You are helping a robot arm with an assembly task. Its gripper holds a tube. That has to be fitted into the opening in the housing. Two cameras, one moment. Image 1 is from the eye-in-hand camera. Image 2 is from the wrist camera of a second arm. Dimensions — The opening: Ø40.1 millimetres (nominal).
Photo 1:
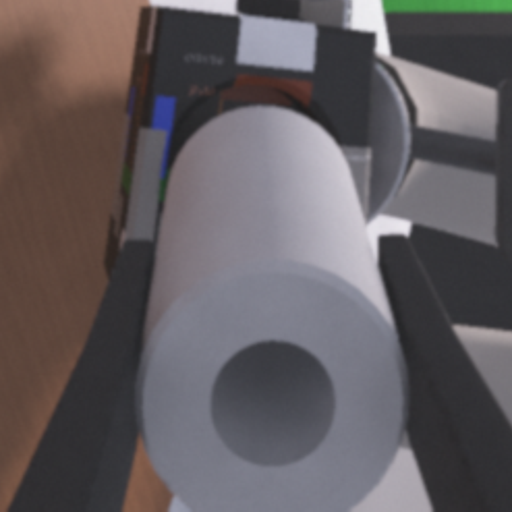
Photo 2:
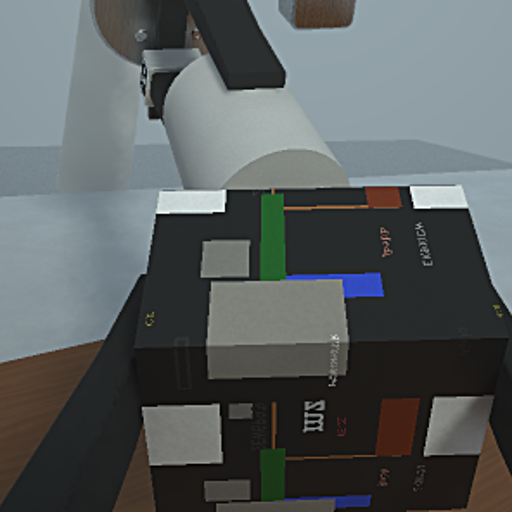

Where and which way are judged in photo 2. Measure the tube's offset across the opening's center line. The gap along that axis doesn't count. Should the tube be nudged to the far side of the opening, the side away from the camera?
No

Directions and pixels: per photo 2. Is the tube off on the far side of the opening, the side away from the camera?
Yes

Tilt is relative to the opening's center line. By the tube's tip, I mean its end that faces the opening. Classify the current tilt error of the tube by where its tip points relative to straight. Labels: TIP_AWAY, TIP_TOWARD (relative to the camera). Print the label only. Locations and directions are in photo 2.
TIP_TOWARD

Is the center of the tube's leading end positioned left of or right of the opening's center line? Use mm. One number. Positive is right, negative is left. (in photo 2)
-1.4

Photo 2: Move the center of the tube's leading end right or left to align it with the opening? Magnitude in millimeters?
1.4 mm right
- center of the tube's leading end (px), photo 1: (260, 200)
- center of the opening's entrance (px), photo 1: (254, 180)
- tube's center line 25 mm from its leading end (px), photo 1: (265, 273)
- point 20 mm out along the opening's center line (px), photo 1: (279, 198)
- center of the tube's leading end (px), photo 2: (279, 219)
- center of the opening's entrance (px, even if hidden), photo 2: (287, 273)
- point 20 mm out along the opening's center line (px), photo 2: (284, 198)
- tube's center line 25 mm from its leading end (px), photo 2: (250, 159)
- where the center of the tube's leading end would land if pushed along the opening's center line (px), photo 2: (281, 281)
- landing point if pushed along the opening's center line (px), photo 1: (242, 185)
